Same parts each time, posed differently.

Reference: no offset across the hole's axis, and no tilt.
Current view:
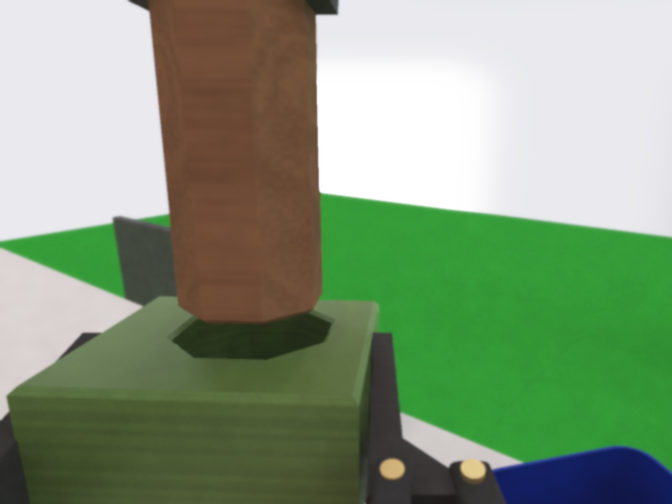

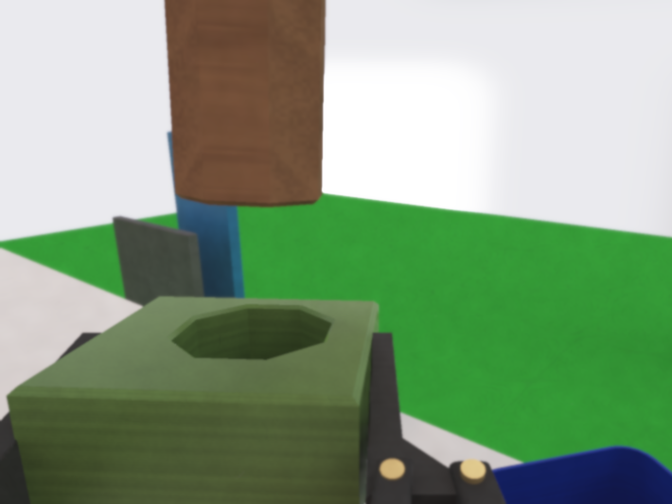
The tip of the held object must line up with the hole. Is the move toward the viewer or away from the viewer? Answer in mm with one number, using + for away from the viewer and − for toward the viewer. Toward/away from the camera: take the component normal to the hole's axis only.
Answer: -2
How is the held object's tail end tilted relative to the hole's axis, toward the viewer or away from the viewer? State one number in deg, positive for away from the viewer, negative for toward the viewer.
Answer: -0.7
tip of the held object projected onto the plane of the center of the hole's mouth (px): (260, 324)

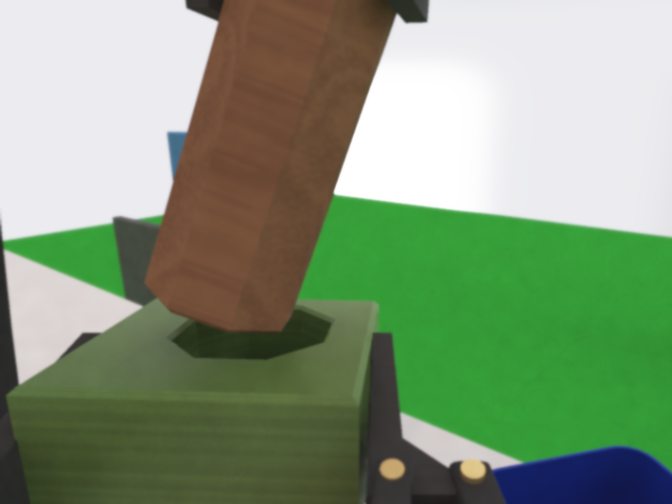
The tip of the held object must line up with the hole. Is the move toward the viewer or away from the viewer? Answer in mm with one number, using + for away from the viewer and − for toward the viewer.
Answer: 3
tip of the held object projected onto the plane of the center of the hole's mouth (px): (223, 334)

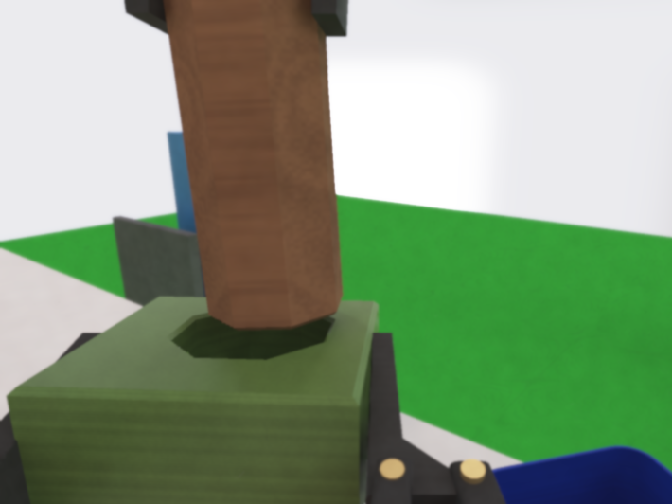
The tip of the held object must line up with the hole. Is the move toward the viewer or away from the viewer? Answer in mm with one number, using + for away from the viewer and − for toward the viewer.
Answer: -5
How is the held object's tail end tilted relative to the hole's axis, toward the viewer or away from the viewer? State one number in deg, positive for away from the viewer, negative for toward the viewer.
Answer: -0.8
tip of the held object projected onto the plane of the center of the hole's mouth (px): (279, 320)

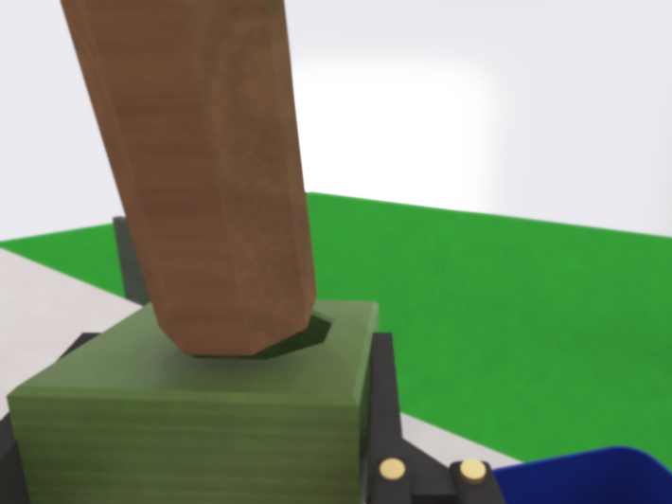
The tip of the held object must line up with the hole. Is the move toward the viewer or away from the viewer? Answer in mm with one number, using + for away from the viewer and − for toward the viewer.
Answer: 13
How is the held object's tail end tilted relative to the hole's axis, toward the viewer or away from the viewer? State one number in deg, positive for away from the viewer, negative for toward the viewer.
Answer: -14.2
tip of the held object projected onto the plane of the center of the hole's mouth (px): (244, 346)

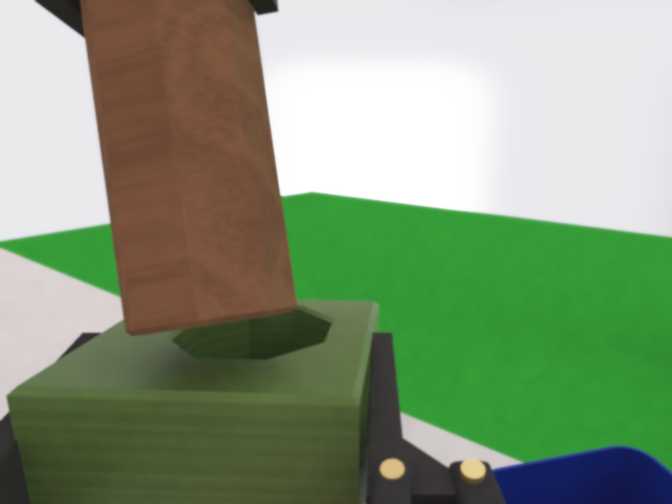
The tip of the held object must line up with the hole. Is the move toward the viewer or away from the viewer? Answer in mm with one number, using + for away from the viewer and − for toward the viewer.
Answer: 20
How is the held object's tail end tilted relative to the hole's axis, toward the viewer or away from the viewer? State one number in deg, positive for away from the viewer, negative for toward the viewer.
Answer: 18.3
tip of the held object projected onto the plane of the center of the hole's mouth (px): (217, 361)

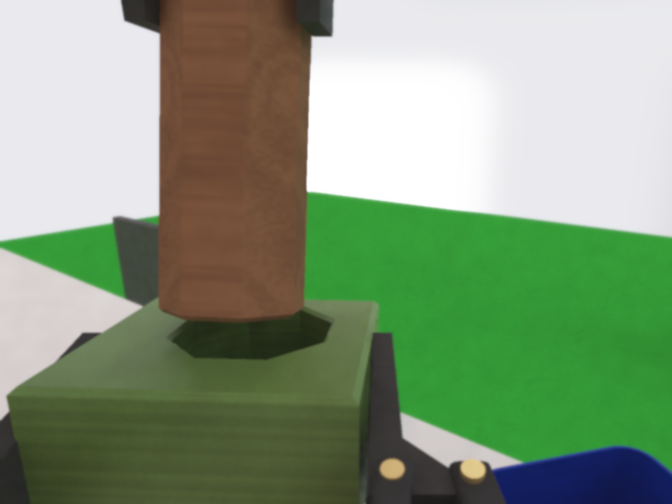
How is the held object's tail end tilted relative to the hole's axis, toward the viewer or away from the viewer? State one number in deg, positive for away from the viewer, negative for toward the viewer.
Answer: 9.3
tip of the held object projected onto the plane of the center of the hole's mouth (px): (235, 327)

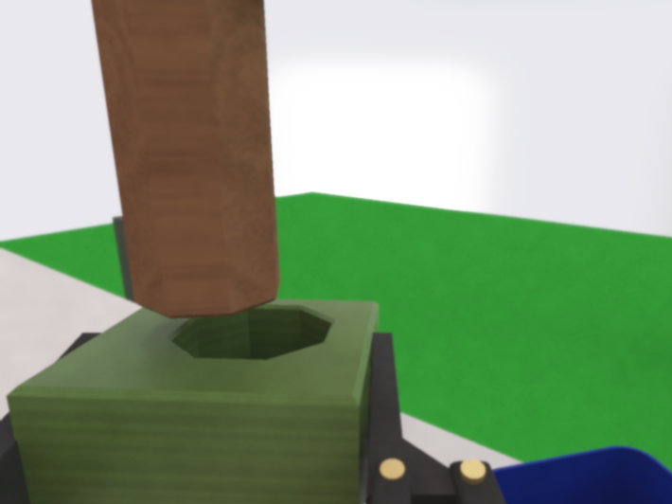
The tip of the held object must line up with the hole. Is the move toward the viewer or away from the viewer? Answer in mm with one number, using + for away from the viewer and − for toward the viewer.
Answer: -3
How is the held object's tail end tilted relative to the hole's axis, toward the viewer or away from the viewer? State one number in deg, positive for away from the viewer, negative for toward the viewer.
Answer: -2.1
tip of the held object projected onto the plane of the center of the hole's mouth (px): (215, 327)
